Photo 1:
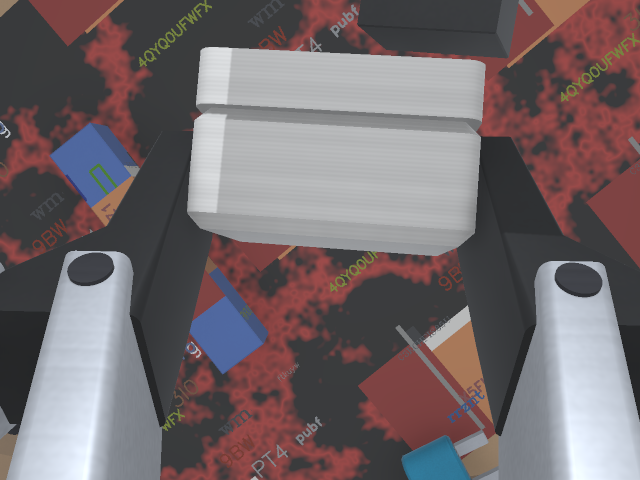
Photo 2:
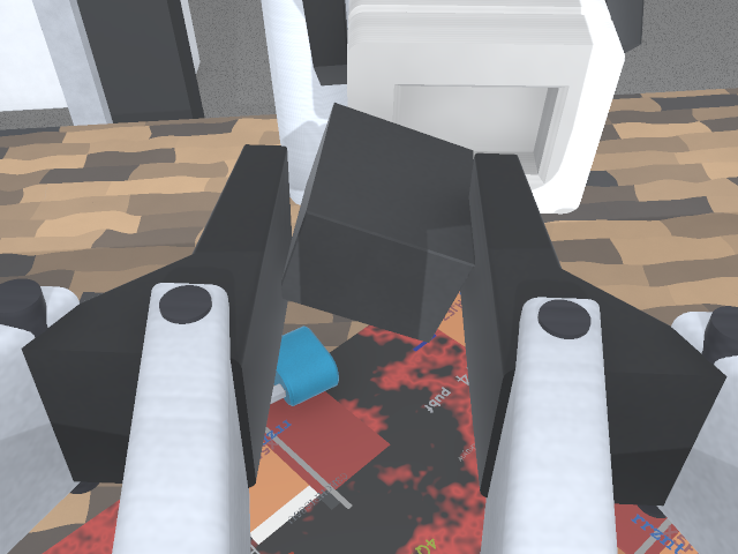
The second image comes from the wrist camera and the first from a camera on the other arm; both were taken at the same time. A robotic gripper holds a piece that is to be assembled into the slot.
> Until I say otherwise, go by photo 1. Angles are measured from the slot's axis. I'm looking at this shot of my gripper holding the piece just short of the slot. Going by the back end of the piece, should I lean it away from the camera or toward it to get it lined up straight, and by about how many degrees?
Away from the camera, 8°

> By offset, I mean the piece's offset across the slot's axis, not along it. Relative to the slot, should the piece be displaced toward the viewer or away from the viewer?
Away from the viewer

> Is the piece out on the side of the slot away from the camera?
No

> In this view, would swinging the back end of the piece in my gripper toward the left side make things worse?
No

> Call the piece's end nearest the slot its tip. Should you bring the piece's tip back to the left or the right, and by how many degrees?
The right, 5°

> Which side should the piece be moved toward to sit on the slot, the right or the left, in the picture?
left

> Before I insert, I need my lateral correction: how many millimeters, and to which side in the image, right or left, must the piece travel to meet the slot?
13.2 mm, left
